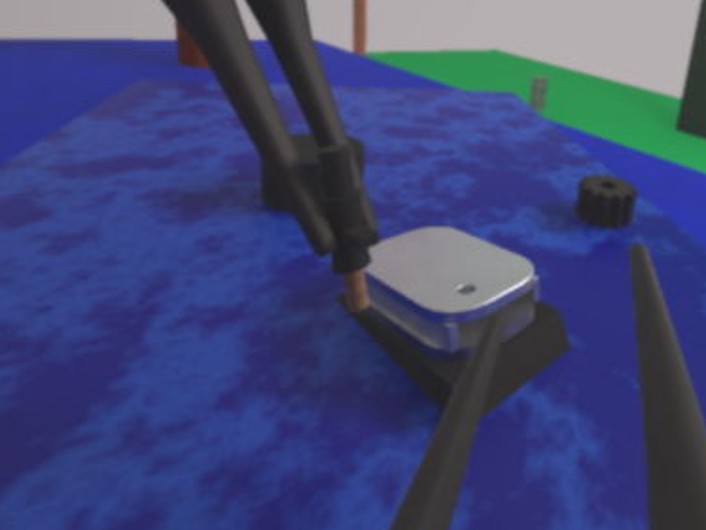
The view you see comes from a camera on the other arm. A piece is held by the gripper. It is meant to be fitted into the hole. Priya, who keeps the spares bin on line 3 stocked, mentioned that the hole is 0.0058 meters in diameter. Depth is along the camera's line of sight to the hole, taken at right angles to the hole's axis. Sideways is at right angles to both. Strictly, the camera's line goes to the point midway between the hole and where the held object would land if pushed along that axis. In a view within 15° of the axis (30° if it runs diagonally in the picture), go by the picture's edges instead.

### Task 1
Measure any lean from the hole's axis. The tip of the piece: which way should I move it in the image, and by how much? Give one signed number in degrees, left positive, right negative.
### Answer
4.0°

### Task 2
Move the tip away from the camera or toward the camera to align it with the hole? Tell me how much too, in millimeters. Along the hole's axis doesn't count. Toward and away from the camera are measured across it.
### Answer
12.1 mm away

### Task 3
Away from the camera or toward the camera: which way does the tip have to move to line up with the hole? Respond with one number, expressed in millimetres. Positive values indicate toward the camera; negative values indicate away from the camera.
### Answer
-12.1

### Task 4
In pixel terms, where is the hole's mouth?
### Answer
[466, 289]

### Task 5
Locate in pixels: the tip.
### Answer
[358, 307]

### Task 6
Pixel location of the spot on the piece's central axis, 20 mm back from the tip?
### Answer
[348, 240]

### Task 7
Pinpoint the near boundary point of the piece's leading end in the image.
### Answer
[357, 312]

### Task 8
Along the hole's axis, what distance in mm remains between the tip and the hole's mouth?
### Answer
7.2 mm

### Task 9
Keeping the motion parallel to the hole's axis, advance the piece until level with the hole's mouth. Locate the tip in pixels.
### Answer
[360, 331]
